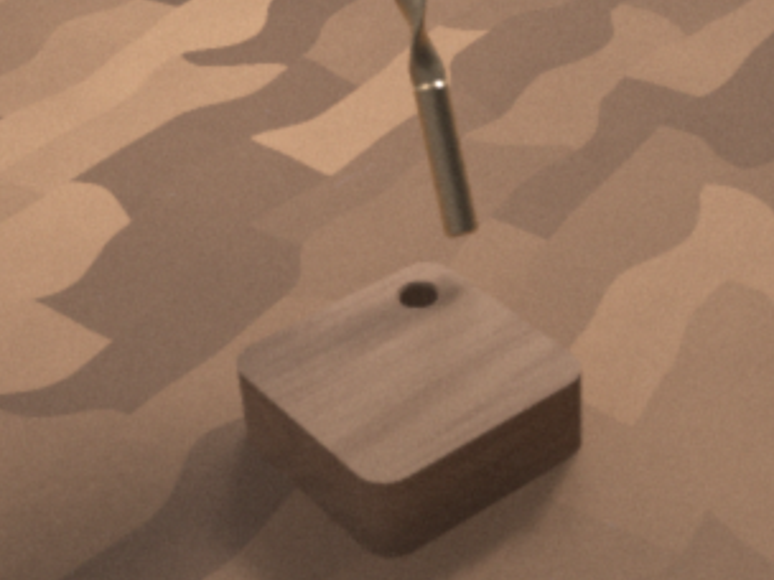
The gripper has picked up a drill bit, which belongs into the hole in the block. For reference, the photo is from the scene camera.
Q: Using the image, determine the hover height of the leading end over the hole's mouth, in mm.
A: 9.4 mm
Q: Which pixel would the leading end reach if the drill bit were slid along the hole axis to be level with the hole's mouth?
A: (464, 266)
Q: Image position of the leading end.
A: (462, 234)
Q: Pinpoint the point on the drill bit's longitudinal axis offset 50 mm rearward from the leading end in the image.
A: (417, 26)
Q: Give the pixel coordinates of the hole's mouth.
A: (418, 294)
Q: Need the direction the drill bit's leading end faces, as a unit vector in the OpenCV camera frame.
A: [0.21, 0.97, 0.07]
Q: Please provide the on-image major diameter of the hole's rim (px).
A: 39 px
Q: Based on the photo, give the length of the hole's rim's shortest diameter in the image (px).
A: 23 px
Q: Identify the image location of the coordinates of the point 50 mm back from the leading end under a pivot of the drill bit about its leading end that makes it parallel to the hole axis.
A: (451, 48)
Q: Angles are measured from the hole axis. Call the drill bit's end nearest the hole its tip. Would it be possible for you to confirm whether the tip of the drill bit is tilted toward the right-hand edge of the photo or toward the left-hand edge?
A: It is tilted toward the right-hand edge.
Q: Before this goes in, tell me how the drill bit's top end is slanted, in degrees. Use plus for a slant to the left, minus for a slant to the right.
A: +8°
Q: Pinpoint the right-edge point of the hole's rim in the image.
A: (437, 293)
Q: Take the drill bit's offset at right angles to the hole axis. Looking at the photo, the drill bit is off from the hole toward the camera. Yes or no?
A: No
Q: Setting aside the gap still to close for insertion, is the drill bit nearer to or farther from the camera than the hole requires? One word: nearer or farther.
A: farther
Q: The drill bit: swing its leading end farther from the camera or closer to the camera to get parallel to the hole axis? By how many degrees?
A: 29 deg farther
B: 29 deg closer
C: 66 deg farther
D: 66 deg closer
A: A
